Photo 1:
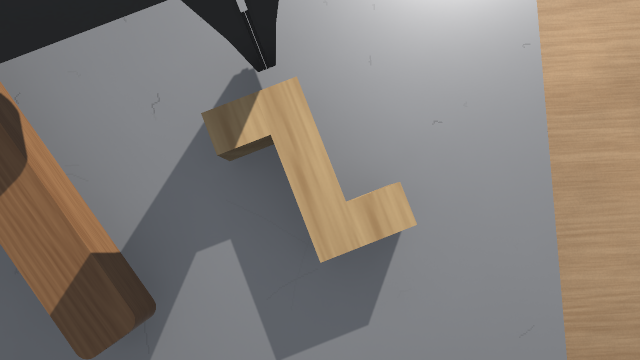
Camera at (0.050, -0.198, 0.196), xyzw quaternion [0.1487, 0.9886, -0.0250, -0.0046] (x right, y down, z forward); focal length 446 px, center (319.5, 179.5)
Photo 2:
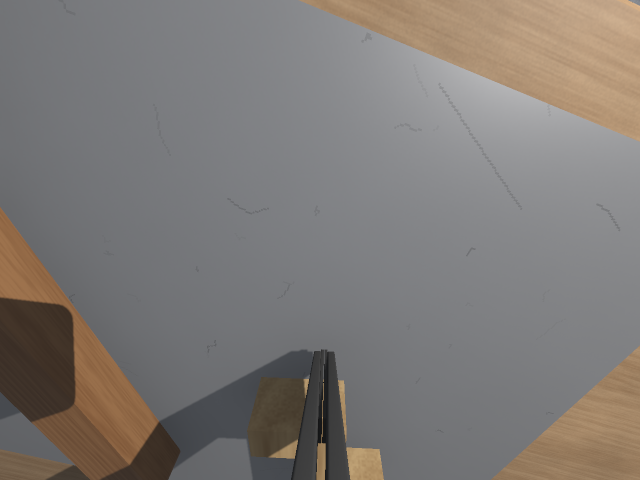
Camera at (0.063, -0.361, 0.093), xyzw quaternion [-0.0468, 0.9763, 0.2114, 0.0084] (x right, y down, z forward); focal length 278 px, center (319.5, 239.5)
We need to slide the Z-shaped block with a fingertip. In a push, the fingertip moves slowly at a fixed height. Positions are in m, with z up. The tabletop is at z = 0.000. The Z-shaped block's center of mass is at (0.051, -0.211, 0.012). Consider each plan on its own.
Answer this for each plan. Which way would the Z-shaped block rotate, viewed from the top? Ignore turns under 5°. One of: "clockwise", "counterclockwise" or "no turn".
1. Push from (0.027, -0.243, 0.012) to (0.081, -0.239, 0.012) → counterclockwise
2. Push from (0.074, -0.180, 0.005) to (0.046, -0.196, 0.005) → counterclockwise
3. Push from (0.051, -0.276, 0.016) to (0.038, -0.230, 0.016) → clockwise
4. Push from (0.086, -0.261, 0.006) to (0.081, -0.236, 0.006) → counterclockwise
